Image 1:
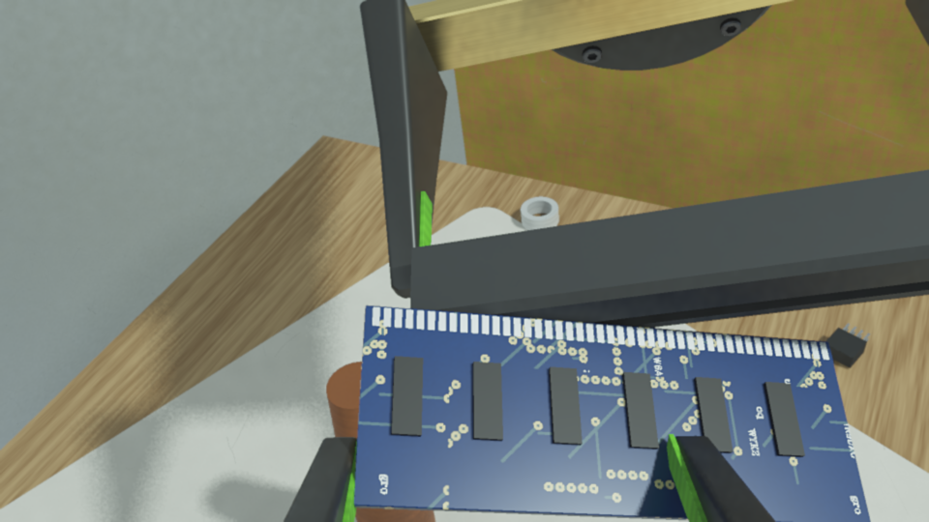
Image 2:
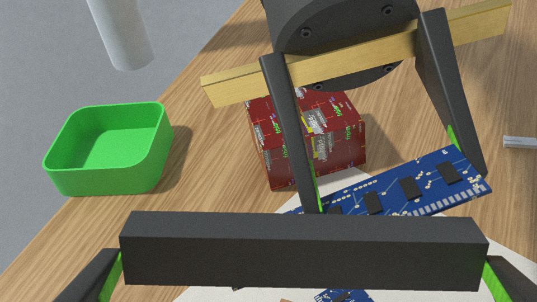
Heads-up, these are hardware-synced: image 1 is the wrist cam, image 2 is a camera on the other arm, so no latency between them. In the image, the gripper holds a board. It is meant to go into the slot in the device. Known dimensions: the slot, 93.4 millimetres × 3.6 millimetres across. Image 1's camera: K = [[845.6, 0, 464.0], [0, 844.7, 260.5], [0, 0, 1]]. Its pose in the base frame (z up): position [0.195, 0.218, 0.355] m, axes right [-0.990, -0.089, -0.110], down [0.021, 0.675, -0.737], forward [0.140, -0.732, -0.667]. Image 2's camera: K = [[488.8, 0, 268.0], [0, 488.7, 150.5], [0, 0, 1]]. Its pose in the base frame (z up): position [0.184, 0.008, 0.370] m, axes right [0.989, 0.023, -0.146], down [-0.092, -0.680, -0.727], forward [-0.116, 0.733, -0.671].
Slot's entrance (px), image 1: (689, 314)
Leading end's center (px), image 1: (606, 325)
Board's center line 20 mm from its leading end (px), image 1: (616, 427)
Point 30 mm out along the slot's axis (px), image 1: (713, 475)
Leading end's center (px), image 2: (355, 243)
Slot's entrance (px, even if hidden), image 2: (308, 242)
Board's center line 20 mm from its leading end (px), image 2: (347, 211)
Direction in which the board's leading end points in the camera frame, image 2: [-0.01, 0.41, -0.91]
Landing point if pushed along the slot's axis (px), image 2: (355, 243)
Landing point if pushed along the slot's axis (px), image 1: (606, 324)
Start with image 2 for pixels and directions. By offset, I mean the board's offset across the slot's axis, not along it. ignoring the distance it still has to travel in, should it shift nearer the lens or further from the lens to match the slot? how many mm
nearer the lens, 3.4 mm
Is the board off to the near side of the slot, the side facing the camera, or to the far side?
far
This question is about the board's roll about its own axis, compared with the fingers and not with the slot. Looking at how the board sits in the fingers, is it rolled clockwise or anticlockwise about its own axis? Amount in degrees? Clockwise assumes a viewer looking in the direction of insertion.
11 deg clockwise
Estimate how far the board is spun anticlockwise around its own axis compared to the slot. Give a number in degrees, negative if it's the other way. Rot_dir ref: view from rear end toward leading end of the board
-27
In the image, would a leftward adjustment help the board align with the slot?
Yes
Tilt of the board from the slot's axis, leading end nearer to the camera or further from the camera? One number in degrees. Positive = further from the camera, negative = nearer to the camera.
0
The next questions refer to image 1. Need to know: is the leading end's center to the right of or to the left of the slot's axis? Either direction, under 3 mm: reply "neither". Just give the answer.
Left
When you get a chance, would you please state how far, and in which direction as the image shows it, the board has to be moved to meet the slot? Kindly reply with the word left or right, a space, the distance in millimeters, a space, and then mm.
right 15.3 mm
